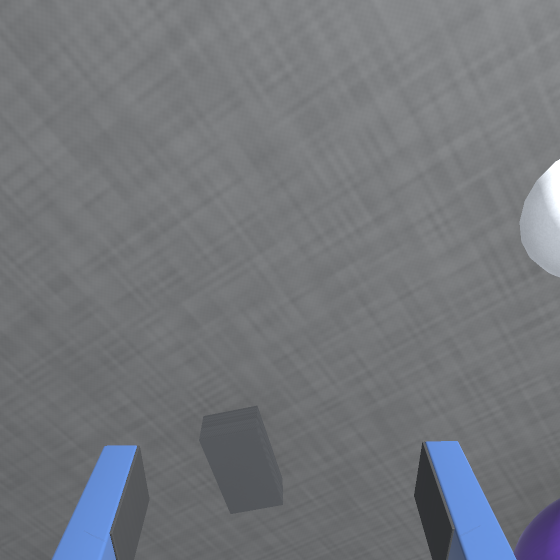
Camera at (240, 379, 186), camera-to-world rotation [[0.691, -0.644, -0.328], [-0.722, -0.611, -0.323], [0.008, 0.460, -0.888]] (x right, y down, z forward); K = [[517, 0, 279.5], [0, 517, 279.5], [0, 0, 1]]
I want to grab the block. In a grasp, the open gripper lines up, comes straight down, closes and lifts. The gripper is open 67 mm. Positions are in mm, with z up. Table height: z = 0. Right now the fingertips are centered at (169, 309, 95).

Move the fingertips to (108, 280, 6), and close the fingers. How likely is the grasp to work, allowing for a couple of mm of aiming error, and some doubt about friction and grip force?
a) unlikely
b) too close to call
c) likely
c
